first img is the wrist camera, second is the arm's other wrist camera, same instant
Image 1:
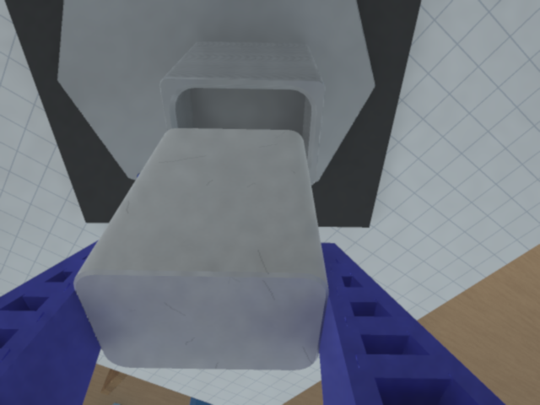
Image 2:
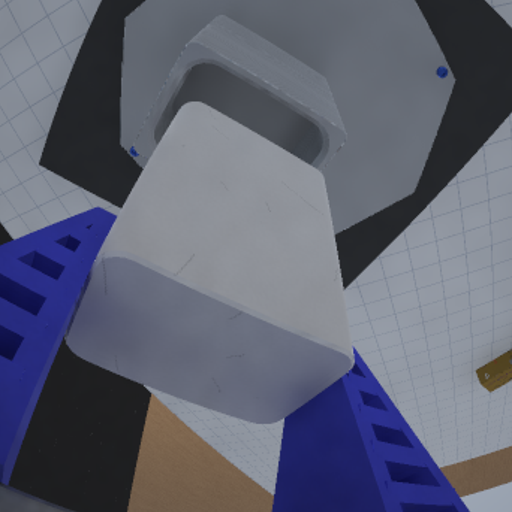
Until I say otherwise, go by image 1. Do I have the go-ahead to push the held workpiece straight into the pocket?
Yes. It's lined up and straight, so push it straight in.

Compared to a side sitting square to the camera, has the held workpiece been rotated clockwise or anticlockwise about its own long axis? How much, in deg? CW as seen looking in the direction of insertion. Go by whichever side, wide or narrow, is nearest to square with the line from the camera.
anticlockwise, 11°
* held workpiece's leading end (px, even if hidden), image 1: (235, 169)
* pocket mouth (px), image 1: (243, 137)
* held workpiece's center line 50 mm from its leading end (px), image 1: (216, 274)
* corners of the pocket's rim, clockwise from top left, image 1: (170, 88), (313, 91), (306, 178), (183, 176)
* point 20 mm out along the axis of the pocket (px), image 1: (240, 159)
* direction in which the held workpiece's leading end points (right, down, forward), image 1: [0.01, -0.57, 0.82]
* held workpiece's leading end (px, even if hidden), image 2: (234, 177)
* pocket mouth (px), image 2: (237, 141)
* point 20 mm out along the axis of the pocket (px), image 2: (231, 167)
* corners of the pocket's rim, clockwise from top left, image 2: (195, 54), (334, 138), (273, 215), (144, 146)
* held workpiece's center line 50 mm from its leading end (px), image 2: (212, 301)
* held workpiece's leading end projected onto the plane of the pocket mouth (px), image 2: (241, 141)
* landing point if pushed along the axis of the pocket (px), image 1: (240, 138)
